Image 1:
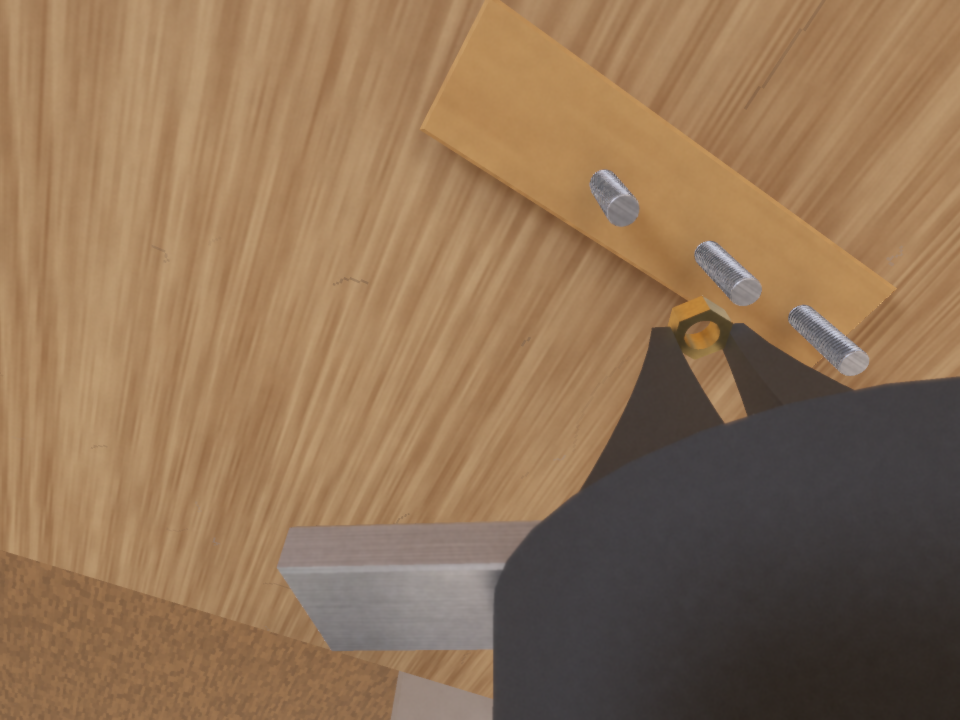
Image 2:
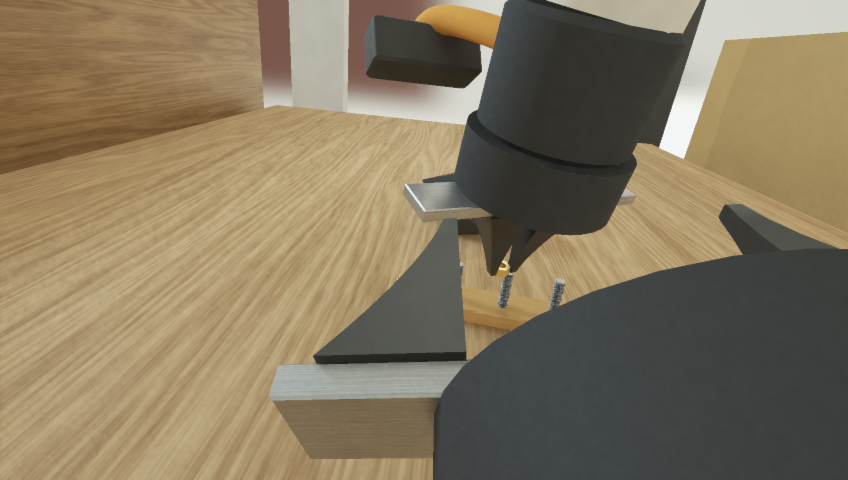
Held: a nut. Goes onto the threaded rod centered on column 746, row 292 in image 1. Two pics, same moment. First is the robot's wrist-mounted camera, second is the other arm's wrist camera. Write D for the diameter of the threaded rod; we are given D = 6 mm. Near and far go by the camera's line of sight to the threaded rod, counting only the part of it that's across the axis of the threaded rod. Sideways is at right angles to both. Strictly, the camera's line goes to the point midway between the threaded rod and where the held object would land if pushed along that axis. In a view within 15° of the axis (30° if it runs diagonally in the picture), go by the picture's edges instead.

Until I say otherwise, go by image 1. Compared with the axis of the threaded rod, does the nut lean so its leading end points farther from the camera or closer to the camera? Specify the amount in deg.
5° closer
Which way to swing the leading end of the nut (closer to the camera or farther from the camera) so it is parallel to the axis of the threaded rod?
farther
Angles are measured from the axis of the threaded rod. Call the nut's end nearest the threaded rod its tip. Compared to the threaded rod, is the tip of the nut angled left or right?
Right.
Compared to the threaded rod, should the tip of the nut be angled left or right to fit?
Left.
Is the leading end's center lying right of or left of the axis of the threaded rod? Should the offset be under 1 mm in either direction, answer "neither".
left
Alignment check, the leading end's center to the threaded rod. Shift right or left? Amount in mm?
10.2 mm right
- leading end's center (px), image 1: (694, 320)
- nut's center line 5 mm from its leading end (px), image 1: (702, 335)
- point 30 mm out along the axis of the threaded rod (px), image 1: (827, 374)
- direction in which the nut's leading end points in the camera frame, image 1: [0.03, -0.59, 0.81]
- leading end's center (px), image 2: (498, 272)
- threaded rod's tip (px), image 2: (508, 272)
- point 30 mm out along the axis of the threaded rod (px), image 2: (518, 224)
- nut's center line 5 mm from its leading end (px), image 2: (500, 265)
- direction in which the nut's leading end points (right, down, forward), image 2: [-0.14, 0.86, 0.49]
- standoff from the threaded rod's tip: 3.3 mm
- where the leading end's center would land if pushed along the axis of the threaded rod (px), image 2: (497, 277)
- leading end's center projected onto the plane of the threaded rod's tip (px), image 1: (689, 313)
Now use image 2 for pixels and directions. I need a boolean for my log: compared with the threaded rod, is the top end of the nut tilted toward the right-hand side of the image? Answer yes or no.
yes
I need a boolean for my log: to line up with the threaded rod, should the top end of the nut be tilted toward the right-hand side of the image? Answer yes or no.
no
